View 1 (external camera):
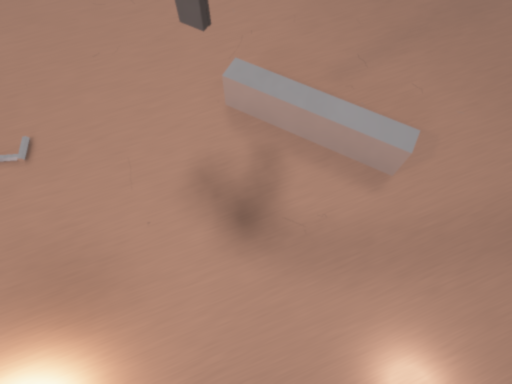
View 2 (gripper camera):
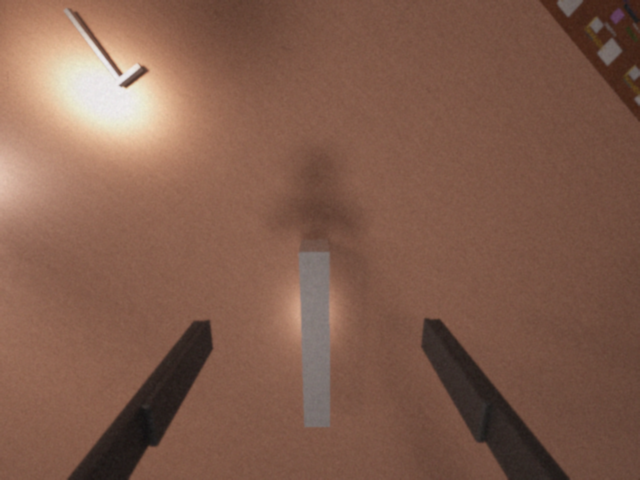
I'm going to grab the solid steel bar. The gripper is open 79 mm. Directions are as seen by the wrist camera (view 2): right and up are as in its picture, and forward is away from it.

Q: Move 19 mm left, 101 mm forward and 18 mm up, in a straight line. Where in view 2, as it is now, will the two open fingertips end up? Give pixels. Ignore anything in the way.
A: (238, 264) and (346, 263)

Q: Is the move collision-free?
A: No.

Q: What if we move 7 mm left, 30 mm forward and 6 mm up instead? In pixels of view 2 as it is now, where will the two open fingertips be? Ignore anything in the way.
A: (220, 301) and (385, 300)

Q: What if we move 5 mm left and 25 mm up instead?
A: (199, 266) and (408, 265)

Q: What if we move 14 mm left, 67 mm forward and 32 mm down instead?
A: (231, 349) and (360, 348)

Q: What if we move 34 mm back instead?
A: (160, 378) and (470, 375)
